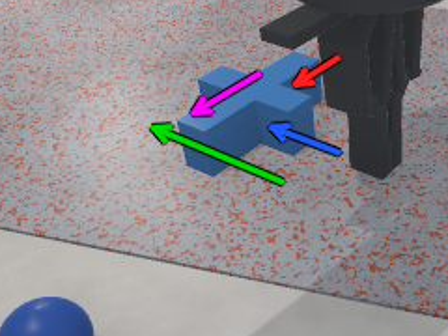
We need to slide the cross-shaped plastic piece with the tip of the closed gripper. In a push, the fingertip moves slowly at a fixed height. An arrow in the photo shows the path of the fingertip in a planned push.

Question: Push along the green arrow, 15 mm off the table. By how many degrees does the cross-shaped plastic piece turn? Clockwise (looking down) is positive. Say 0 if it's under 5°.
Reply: 49
